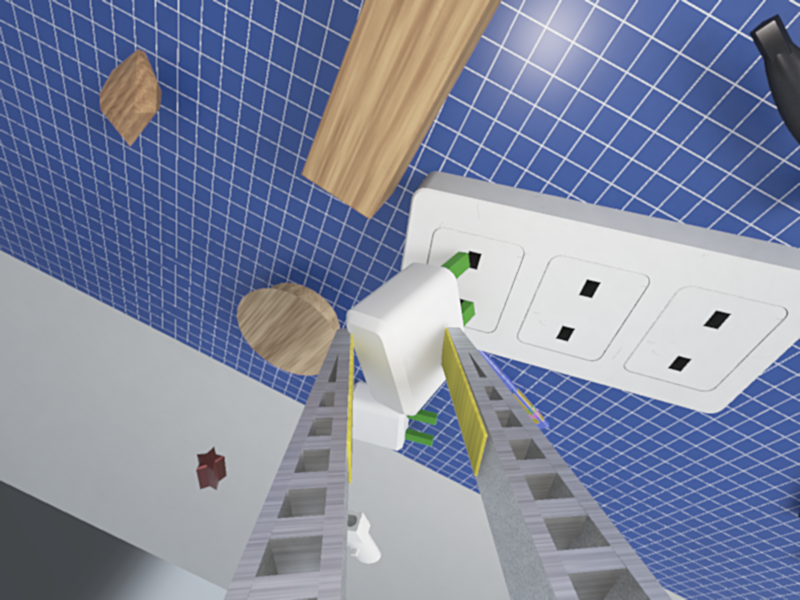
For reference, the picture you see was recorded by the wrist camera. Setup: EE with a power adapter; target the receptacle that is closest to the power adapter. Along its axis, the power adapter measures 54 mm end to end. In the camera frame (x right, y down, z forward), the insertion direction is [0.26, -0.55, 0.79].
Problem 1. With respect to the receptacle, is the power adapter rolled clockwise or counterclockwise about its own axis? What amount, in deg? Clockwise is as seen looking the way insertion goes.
Counterclockwise, 20°
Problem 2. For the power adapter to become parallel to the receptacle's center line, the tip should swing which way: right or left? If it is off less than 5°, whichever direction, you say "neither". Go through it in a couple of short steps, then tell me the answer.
Tip at (468, 283)
50 mm back along its center line: (385, 362)
If it were straight, that would be at (448, 374)
The difference has a component of 66.7 px left
At about 3.36 px/mm, that's 66.7 / 3.36 = 19.9 mm
Its rear end leans asin(19.9 / 50) = 23° that way, so its tip points right
Answer: Left
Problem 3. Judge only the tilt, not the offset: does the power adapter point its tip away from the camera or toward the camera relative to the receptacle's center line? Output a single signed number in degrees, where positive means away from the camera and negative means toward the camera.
-8
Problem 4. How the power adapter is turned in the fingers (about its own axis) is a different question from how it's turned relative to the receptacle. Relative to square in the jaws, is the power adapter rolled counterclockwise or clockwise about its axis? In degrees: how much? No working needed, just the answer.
Counterclockwise, 21°
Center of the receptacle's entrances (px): (466, 284)
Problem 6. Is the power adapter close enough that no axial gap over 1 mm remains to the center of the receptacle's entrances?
Yes
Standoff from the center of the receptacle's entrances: 0.8 mm
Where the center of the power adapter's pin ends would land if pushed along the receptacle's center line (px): (468, 282)
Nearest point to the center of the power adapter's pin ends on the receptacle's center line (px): (466, 285)
